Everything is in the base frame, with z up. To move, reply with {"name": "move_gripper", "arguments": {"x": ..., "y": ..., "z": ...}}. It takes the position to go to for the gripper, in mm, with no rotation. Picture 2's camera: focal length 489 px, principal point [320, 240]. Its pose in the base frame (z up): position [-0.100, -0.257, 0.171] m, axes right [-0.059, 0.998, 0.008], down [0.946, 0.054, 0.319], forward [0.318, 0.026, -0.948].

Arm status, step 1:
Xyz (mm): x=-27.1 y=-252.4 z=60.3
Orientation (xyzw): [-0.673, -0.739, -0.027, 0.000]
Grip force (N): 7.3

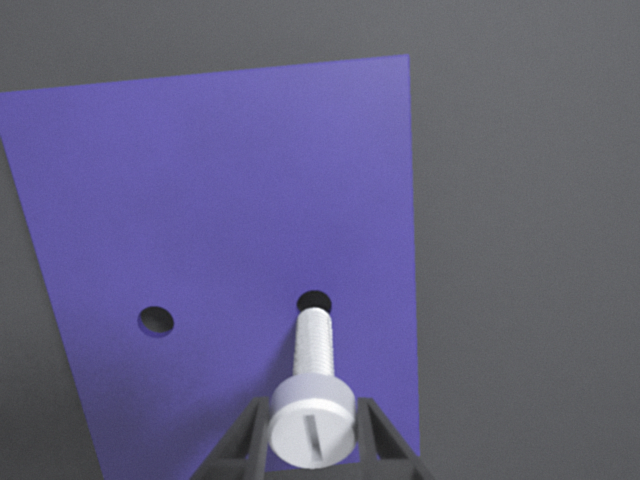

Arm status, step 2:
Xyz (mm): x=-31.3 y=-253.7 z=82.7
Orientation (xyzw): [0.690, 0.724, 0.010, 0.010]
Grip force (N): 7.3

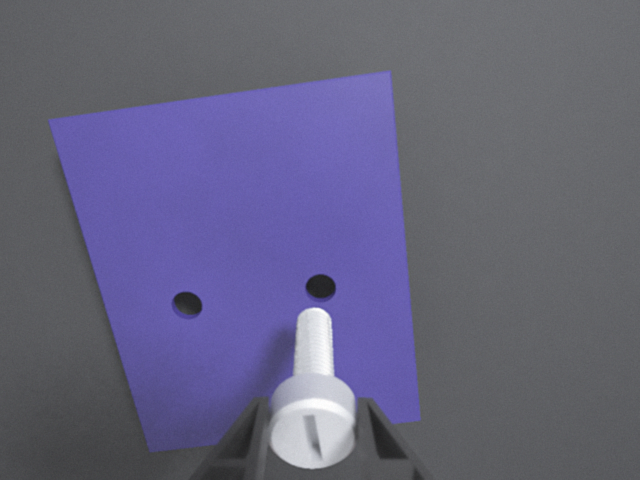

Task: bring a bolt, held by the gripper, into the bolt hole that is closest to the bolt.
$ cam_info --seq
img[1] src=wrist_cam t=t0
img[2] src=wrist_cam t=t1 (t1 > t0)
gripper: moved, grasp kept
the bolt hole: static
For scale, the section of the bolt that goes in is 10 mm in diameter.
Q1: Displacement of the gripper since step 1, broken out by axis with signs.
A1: x=-4.2 y=-1.3 z=22.4
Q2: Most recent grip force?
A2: 7.3 N
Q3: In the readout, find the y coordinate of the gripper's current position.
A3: -253.7 mm
